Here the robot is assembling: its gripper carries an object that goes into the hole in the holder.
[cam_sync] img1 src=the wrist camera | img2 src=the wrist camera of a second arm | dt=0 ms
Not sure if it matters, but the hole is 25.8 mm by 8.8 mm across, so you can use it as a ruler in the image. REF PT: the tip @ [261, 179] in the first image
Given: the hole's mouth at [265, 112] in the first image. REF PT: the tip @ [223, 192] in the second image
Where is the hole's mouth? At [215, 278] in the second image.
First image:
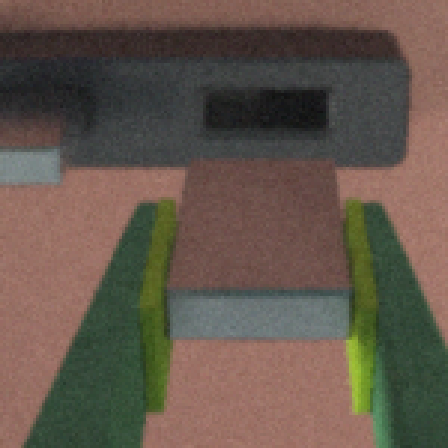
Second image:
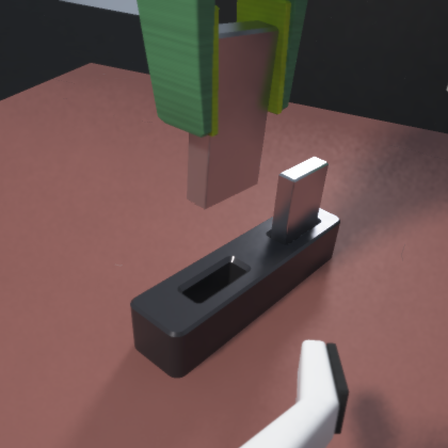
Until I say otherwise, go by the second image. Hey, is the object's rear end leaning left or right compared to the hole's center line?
Right
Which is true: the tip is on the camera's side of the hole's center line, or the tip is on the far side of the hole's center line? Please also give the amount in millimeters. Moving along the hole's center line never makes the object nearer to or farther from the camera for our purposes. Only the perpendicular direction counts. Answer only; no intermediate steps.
0 mm
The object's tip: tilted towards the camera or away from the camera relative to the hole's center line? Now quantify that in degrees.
Away, 1 degree
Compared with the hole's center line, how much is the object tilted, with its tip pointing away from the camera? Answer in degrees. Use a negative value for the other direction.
1
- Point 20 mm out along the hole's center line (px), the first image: [264, 149]
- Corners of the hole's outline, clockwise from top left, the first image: [201, 92], [329, 92], [328, 132], [202, 132]
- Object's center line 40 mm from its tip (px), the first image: [259, 287]
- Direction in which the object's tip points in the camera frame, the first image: [0.00, -0.35, 0.94]
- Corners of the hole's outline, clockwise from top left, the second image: [180, 289], [230, 258], [247, 268], [198, 301]
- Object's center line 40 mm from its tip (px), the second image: [235, 61]
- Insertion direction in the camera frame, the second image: [-0.13, 0.79, 0.60]
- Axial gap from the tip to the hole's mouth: 36 mm
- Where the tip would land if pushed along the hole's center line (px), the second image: [218, 278]
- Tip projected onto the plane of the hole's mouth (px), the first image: [262, 107]
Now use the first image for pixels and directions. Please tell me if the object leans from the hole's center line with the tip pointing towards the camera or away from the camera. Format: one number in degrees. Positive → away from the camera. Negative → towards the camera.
2
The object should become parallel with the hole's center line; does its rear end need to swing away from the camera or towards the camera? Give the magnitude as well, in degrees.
Away, 2 degrees
